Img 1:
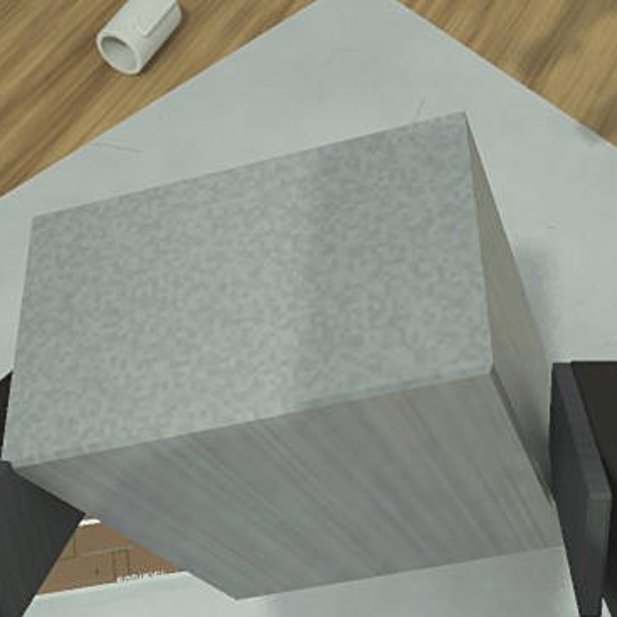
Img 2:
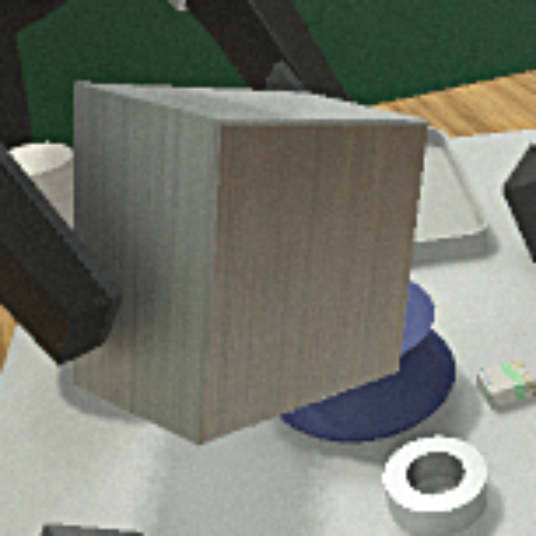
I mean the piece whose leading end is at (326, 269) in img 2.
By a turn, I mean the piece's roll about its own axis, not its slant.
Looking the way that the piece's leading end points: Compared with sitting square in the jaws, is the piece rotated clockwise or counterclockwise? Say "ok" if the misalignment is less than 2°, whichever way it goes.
counterclockwise
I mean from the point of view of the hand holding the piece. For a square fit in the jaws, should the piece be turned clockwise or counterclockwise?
clockwise
